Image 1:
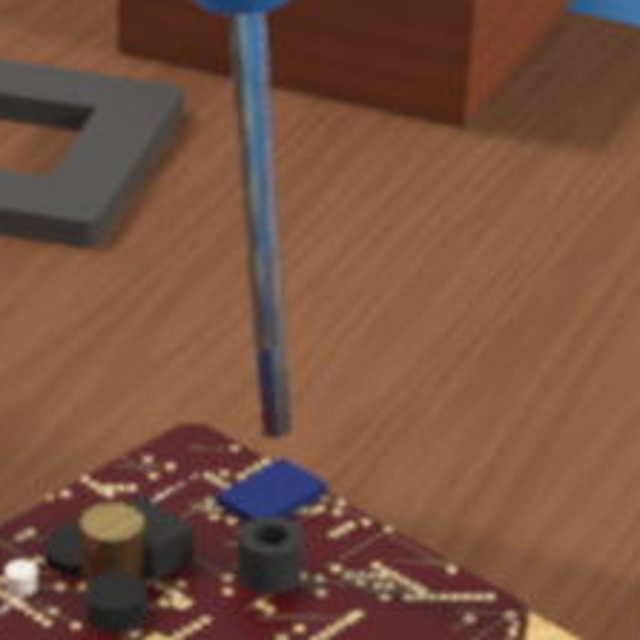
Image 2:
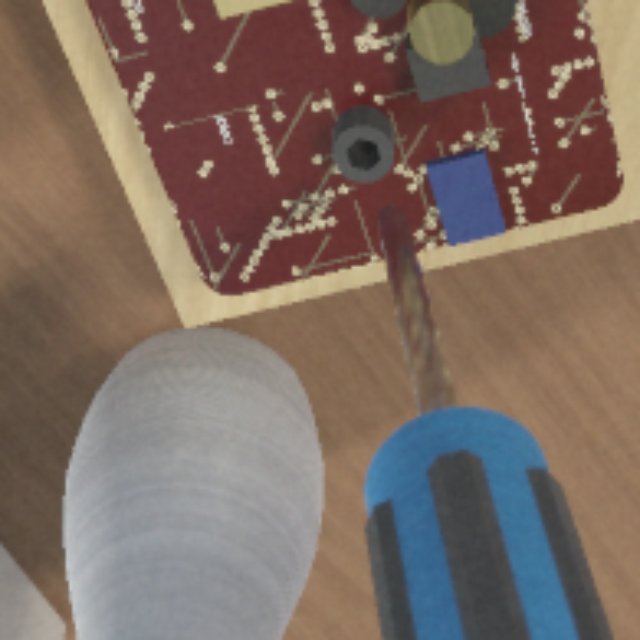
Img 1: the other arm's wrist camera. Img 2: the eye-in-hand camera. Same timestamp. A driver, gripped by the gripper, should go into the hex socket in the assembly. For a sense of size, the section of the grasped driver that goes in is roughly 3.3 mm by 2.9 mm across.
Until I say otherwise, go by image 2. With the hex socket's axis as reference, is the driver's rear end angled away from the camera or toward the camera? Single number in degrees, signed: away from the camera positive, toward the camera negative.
-3.1
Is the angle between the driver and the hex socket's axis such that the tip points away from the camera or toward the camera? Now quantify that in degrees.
Away, 3.1°
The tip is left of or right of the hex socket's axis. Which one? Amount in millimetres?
Right, 2.8 mm
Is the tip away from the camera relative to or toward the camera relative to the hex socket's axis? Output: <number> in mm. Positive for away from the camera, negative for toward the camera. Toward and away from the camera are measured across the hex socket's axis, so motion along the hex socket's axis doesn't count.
1.9
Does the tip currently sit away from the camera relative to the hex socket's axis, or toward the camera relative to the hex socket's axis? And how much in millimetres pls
Away, 1.9 mm
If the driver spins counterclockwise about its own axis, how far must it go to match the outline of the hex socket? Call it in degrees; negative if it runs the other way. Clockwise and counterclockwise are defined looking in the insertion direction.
12.3
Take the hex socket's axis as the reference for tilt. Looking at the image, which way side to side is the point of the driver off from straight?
Left
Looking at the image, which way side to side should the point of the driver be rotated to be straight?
Right
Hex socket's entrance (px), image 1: (271, 535)
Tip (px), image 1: (276, 431)
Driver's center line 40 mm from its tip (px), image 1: (249, 51)
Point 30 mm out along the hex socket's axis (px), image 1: (281, 274)
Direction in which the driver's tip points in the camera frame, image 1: [0.11, 0.83, 0.55]
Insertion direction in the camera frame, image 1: [0.02, 0.80, 0.60]
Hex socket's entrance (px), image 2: (363, 154)
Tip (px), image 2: (391, 218)
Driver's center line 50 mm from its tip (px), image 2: (460, 498)
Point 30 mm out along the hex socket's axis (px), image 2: (362, 303)
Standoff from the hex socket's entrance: 10.2 mm
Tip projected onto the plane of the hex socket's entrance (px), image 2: (390, 172)
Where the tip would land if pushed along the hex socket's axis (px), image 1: (273, 515)
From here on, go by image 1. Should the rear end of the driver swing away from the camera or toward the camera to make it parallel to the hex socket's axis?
Toward
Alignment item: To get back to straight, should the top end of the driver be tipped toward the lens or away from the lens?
The top end should be tipped 3.0° toward the lens.
